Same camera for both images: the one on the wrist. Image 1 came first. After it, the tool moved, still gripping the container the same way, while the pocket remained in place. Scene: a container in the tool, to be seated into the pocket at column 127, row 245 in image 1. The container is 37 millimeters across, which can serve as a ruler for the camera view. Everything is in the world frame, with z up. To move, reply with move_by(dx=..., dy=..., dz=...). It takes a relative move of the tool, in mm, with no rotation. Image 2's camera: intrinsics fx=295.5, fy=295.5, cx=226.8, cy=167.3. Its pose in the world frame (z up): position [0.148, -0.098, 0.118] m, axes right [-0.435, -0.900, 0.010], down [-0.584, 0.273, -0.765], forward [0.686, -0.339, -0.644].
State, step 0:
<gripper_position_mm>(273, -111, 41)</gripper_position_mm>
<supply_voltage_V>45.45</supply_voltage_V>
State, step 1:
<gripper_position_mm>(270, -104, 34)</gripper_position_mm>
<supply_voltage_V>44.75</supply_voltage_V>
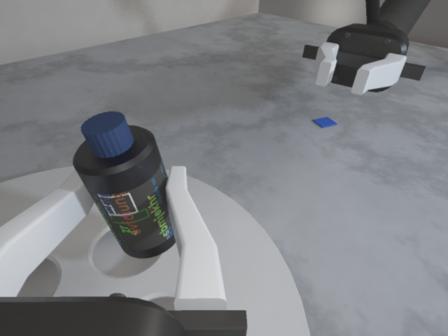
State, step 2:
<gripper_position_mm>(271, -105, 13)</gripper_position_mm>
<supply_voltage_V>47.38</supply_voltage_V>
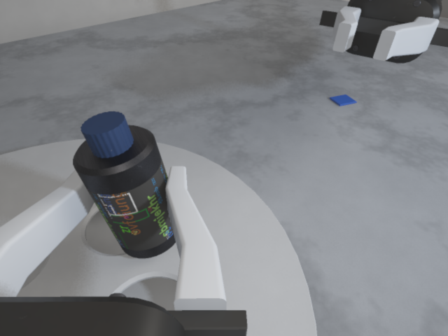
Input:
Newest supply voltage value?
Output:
47.38 V
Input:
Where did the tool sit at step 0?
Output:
(273, -111, 41)
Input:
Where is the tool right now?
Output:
(271, -105, 13)
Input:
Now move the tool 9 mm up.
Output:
move_by(dx=0, dy=0, dz=9)
